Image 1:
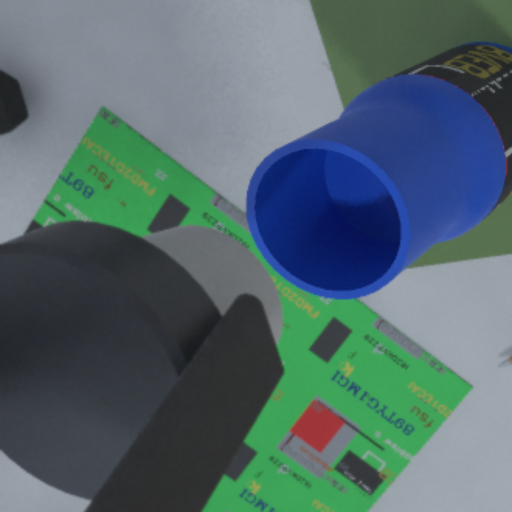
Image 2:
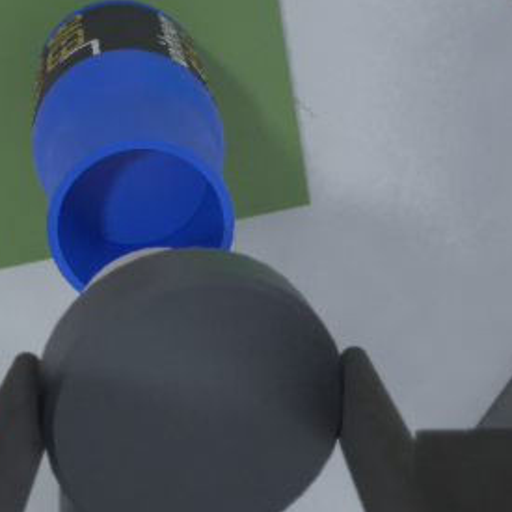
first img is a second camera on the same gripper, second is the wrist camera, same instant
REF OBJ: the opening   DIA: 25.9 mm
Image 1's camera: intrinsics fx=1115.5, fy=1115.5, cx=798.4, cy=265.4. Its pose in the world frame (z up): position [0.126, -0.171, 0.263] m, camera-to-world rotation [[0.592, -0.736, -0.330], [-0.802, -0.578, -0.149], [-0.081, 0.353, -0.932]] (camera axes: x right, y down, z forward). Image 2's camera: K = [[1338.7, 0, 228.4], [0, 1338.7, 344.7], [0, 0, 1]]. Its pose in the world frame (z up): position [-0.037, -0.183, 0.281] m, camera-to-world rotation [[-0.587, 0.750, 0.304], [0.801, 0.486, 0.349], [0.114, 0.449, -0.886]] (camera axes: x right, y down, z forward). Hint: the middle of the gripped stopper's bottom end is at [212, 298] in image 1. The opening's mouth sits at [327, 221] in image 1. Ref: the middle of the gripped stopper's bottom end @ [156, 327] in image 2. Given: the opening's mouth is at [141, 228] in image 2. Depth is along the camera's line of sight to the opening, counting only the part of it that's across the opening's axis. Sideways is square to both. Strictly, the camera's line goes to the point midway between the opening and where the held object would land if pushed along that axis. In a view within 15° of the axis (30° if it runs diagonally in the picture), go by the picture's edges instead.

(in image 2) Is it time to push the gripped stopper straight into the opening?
Not yet. Tilt the gripped stopper's tail end 8 degrees left, pivoting on its leading end. Then slide it straight in.
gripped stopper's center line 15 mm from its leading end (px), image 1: [133, 343]
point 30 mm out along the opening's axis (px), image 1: [231, 285]
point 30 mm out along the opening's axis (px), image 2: [153, 311]
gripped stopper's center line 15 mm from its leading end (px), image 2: [180, 377]
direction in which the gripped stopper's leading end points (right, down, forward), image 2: [-0.24, -0.42, 0.87]
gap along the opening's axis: 3.49 cm
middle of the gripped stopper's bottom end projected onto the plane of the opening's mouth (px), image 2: [141, 228]
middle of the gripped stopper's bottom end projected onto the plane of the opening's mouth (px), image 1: [328, 221]
